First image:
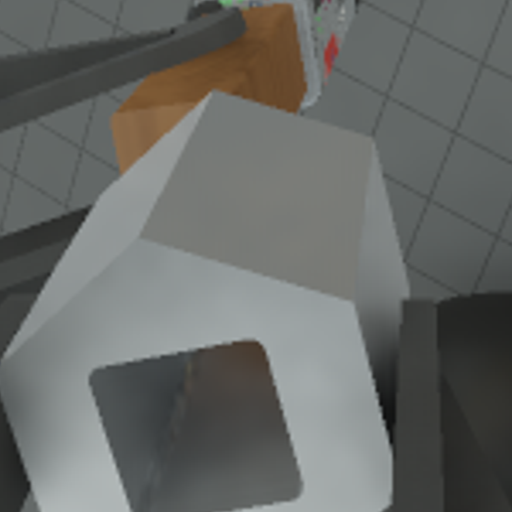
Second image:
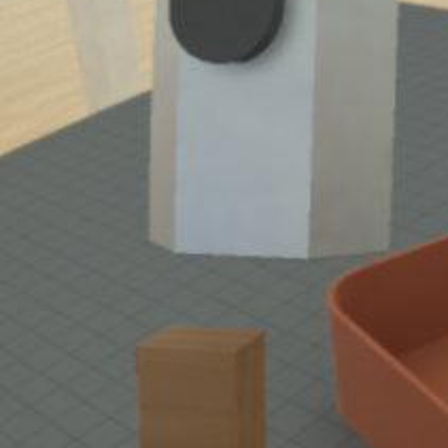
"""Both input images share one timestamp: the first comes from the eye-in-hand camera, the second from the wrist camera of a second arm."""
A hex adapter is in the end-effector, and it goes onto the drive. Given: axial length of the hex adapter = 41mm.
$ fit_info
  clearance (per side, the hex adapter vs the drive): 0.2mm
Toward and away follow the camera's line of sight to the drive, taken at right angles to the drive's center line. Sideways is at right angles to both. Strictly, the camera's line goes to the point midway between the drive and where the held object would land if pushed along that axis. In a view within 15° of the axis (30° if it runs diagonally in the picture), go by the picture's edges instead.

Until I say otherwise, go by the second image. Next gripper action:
Turn the hex adapter 4° clockwise, as seen from its rear end. Shift the hex adapter 0.80 cm to the left and 0.59 cm toward the viewer. Then slide it straight on.
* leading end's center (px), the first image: (255, 242)
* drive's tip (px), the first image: (180, 166)
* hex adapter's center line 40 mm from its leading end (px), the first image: (198, 429)
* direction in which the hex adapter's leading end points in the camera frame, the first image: [0.01, -0.26, 0.97]
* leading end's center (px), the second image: (265, 246)
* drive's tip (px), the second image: (201, 337)
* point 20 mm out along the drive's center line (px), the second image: (199, 170)
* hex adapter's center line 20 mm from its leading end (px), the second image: (270, 85)
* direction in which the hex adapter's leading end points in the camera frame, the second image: [-0.03, 0.98, 0.19]
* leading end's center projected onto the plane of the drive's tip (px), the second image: (266, 326)
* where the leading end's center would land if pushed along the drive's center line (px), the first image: (268, 209)
